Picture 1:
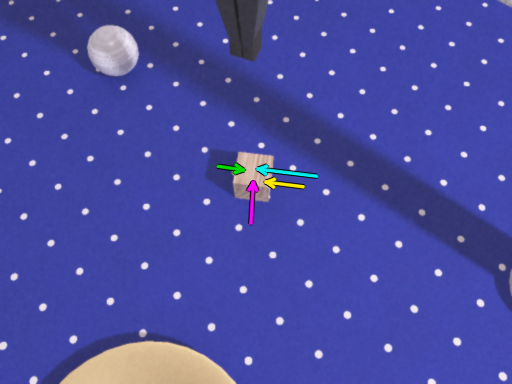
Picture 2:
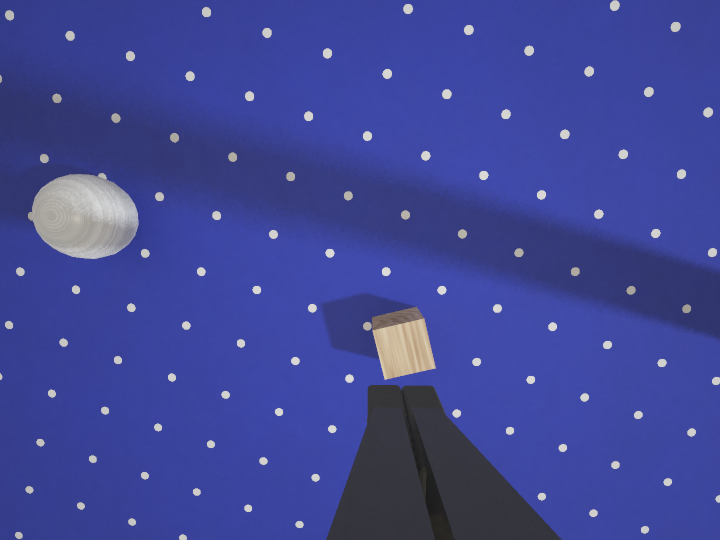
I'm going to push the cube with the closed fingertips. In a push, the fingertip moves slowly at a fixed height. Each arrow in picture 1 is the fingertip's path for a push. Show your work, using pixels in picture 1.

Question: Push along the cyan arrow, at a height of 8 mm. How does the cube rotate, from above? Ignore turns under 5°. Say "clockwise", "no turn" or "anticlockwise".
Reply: Center of mass: (253, 177)
Path: (316, 176) to (258, 169)
Looking along the push, its line passes 15 mm right of the center of mass.
Pushing on the right turns it counterclockwise.
Answer: anticlockwise
